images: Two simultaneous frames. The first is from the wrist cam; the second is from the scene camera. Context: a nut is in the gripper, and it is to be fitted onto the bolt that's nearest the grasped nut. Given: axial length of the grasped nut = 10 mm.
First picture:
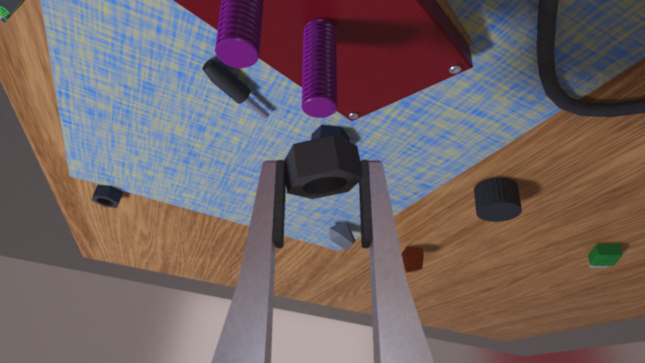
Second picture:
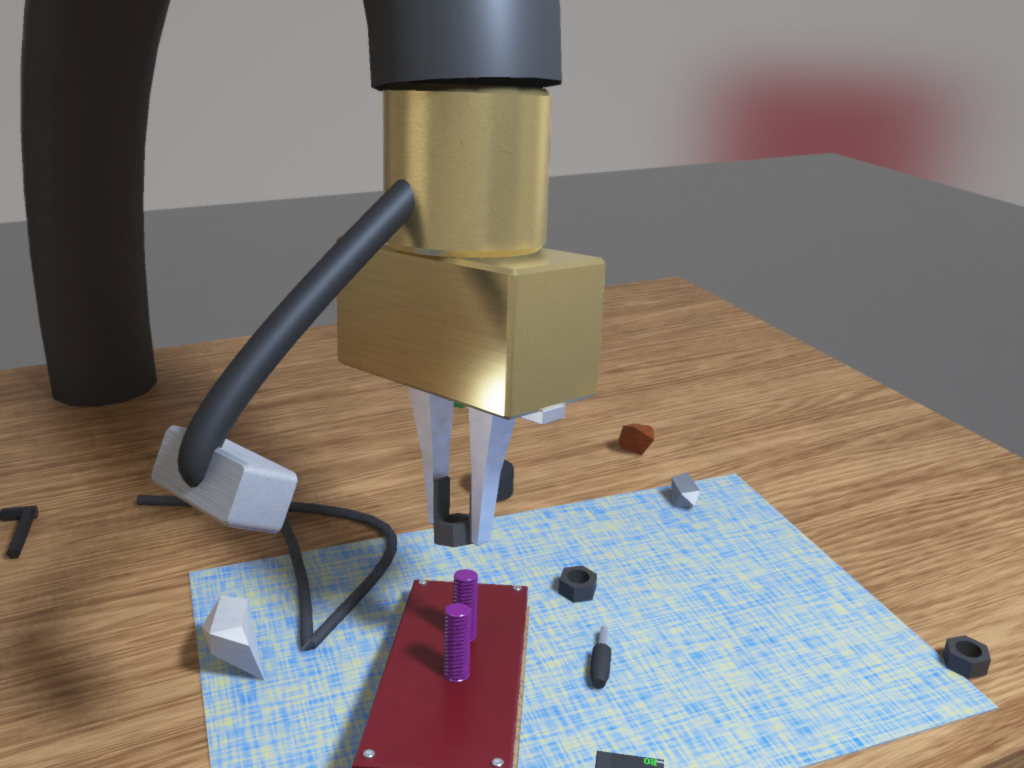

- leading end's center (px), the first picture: (319, 153)
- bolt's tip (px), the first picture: (319, 108)
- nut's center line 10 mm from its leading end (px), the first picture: (324, 184)
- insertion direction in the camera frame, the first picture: [0.00, -0.91, 0.41]
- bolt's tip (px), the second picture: (465, 574)
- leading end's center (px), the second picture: (456, 540)
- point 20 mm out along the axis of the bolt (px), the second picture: (466, 536)
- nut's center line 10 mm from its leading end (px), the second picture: (455, 519)
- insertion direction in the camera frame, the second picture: [-0.03, 0.96, 0.27]
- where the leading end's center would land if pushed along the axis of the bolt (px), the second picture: (455, 578)
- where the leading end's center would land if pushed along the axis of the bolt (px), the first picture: (319, 96)

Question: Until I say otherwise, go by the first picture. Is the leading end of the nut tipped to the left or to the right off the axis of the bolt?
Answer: left

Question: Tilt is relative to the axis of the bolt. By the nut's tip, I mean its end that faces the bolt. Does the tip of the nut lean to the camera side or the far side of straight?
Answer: It leans to the camera side, by 3°.

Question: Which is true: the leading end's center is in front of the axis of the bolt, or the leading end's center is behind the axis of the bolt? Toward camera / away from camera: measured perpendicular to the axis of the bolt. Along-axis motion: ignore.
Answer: in front

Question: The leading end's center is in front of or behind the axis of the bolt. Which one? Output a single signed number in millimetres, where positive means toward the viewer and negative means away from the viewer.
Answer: 6.5
